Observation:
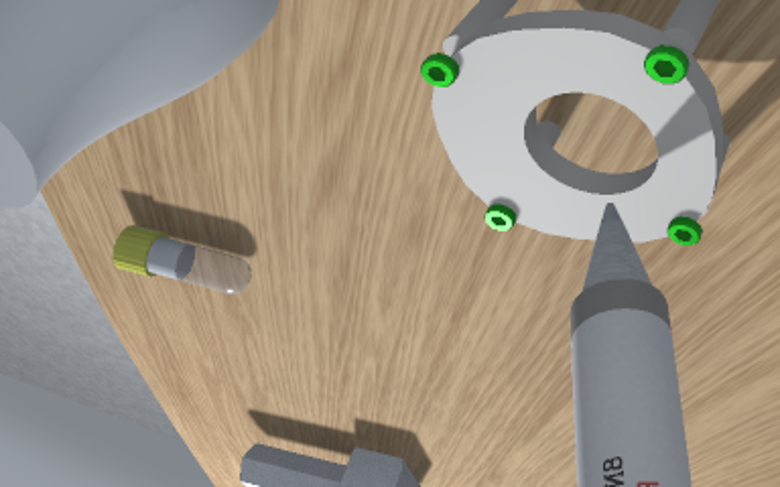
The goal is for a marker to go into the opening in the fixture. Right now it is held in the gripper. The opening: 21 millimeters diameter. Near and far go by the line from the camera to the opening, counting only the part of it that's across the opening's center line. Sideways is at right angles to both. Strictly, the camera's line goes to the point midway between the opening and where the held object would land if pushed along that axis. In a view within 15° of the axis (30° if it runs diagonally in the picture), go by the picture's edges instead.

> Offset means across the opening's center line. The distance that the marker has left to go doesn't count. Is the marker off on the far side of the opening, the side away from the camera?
Yes
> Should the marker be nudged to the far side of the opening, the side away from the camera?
No
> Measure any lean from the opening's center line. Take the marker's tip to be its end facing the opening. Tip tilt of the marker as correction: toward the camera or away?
As correction, the tip should be tilted 12° toward the camera.
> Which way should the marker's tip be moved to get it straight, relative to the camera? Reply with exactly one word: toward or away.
toward
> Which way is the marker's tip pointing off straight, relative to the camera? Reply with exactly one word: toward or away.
away
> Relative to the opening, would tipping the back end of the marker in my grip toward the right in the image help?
No
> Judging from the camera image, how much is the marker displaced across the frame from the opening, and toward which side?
7 mm toward the right
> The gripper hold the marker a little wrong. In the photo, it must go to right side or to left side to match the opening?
Left side
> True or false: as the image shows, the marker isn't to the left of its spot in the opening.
True
